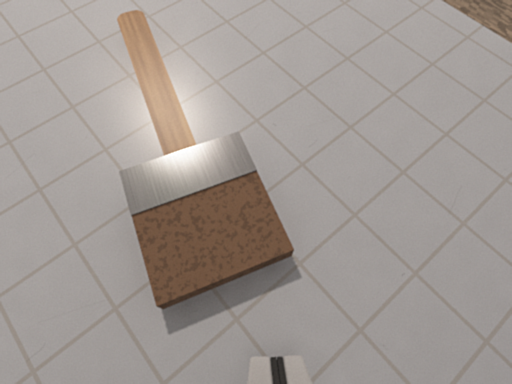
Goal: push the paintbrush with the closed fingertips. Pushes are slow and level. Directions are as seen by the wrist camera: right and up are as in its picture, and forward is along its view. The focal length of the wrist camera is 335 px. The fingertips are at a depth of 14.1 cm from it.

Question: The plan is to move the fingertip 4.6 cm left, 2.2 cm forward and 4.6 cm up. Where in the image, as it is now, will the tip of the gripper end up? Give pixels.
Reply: [178, 249]

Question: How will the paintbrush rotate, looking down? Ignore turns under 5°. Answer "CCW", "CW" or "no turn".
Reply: CW
